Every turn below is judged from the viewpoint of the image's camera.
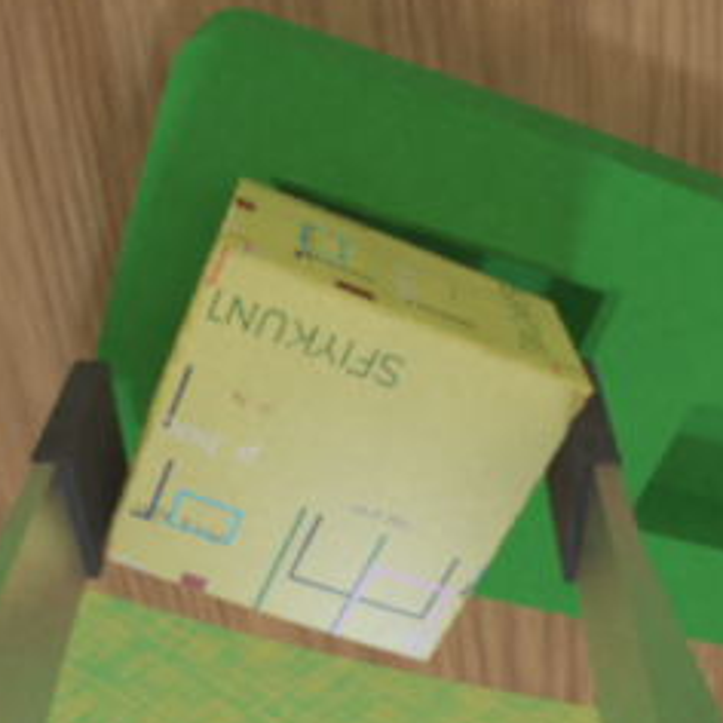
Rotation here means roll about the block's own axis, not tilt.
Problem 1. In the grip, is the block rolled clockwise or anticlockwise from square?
Clockwise
